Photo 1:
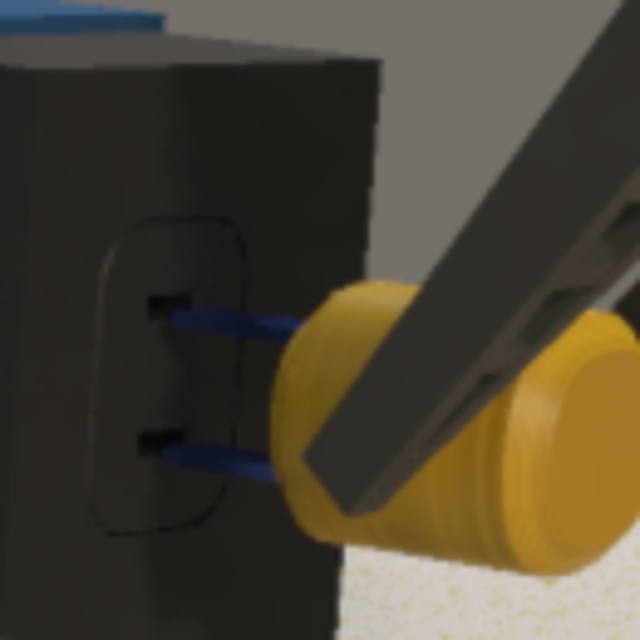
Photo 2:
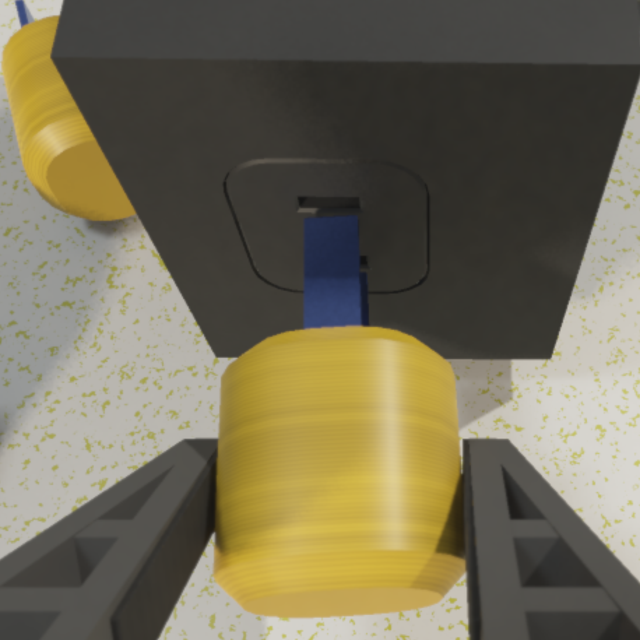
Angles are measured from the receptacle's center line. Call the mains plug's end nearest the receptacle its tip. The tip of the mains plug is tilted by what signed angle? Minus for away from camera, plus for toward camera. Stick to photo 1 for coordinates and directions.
+4°
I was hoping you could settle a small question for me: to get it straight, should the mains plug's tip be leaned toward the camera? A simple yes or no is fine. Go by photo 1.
No
